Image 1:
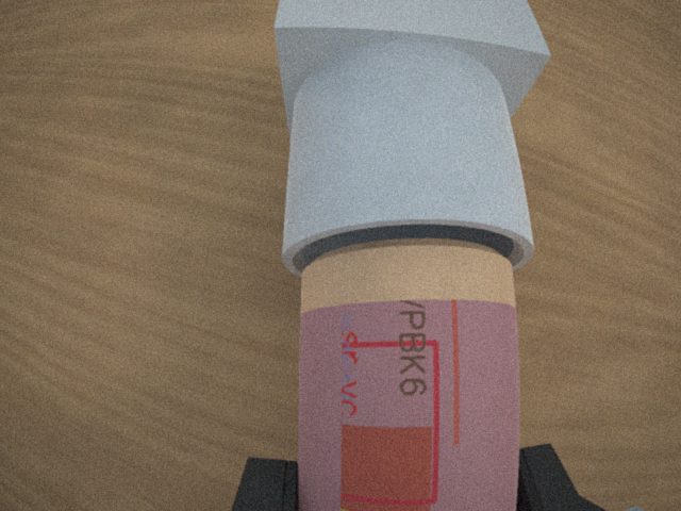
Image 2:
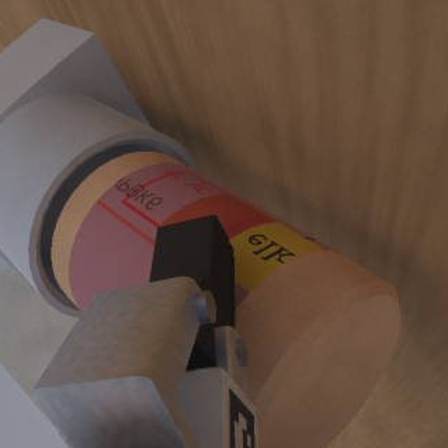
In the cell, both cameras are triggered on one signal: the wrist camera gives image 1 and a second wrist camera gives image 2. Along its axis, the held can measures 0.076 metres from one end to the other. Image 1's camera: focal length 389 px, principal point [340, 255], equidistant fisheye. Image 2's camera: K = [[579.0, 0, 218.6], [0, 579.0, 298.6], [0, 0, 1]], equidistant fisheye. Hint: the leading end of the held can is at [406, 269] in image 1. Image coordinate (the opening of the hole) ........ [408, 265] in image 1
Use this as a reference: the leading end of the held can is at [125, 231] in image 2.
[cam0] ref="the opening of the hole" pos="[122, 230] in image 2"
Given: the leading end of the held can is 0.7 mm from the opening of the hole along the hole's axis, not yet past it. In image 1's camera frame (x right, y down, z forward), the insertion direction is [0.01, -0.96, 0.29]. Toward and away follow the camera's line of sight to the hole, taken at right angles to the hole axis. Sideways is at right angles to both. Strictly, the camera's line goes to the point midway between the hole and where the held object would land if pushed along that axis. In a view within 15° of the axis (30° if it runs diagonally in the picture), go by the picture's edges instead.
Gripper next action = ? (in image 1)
It's lined up and straight, so guide it straight in.
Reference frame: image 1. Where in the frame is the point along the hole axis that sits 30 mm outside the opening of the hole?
[410, 397]
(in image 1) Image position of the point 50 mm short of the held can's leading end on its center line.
[407, 486]
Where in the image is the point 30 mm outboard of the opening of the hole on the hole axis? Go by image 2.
[189, 281]
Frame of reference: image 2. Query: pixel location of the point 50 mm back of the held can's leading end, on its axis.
[247, 324]
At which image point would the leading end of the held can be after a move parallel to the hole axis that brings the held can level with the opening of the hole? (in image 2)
[123, 230]
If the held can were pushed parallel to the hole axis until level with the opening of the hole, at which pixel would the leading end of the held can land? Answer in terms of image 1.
[406, 266]
